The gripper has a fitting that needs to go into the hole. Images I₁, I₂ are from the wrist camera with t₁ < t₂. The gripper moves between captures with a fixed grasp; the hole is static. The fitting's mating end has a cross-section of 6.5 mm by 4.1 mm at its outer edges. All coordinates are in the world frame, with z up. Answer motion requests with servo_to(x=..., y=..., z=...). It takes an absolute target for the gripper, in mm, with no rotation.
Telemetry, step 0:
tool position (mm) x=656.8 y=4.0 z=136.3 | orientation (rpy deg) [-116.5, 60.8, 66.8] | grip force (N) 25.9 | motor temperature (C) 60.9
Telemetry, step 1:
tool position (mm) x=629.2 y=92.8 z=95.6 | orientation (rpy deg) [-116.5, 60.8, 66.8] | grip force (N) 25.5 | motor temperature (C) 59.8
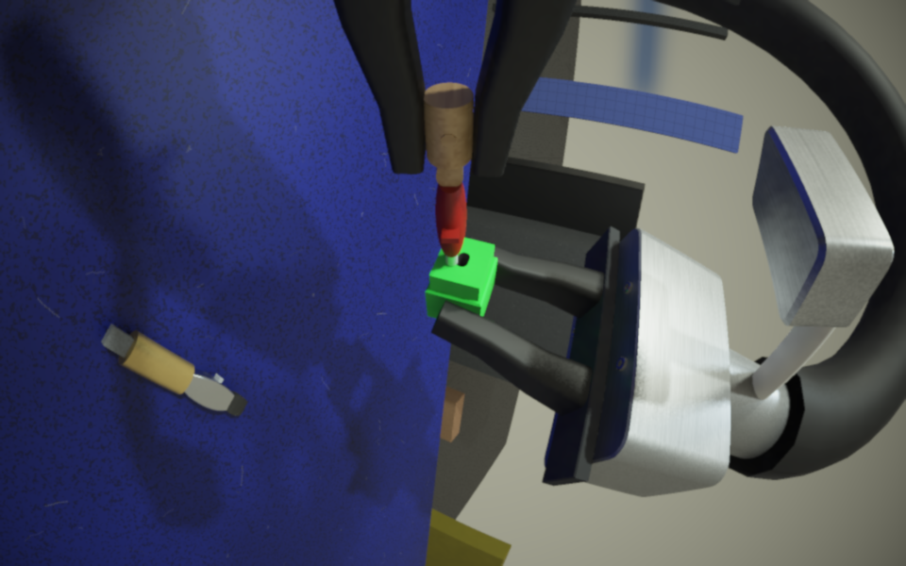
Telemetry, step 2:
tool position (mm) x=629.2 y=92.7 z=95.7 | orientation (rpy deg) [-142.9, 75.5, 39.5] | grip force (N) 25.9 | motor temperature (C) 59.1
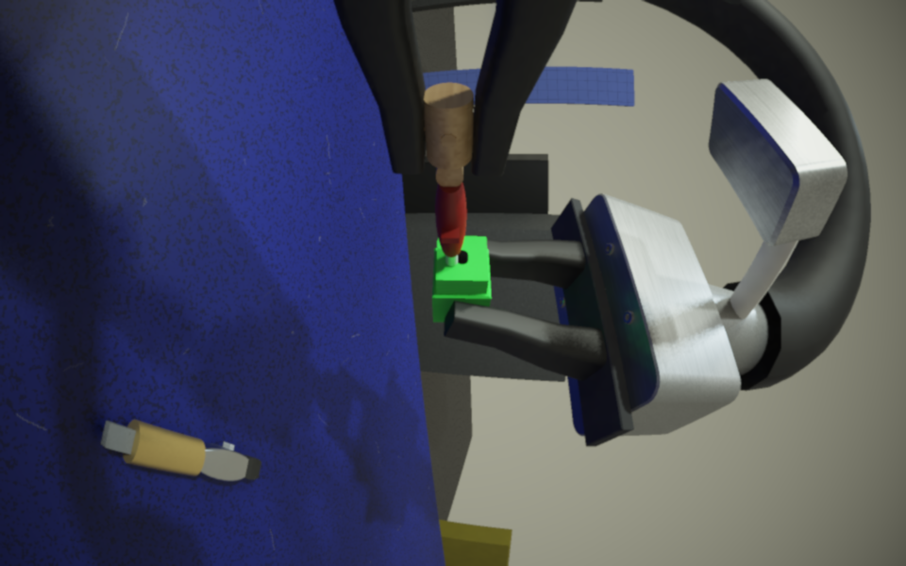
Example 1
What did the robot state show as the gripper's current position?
x=629.2 y=92.7 z=95.7
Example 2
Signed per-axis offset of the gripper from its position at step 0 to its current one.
x=-27.6 y=88.7 z=-40.6
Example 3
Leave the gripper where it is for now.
servo_to(x=629.2, y=92.7, z=95.7)
